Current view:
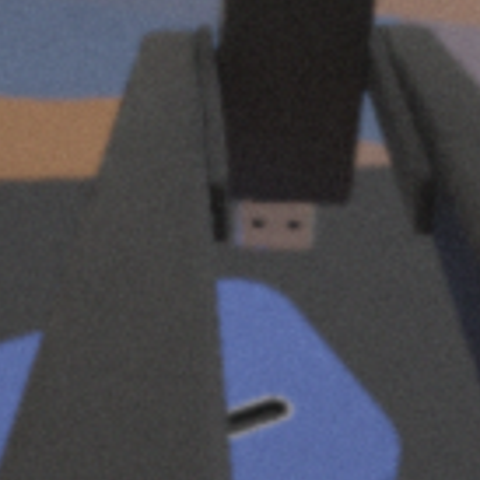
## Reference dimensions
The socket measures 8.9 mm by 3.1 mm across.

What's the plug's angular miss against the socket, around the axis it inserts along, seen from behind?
26.4 degrees clockwise
